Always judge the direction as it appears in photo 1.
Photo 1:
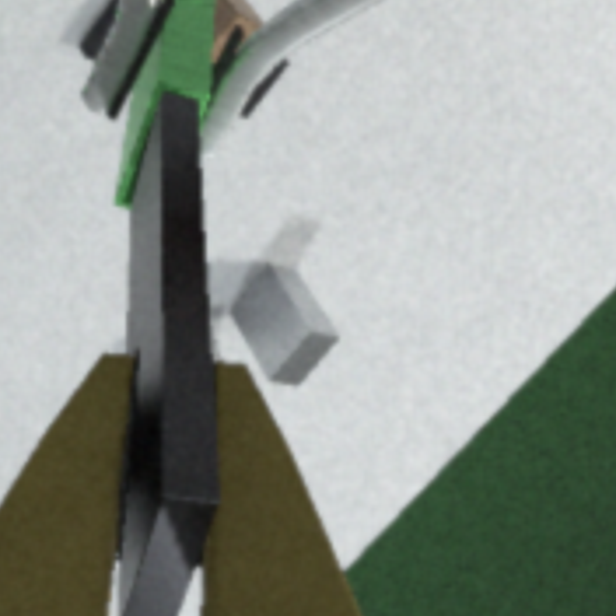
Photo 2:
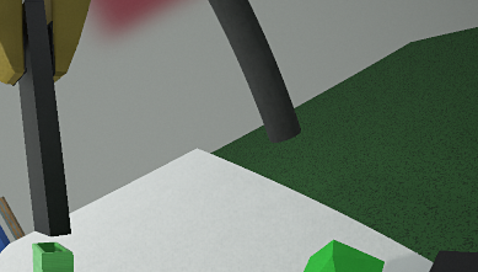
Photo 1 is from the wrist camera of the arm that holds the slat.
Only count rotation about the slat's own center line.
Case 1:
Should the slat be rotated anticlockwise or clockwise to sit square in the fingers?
Anticlockwise
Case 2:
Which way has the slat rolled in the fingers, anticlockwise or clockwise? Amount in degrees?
9° clockwise
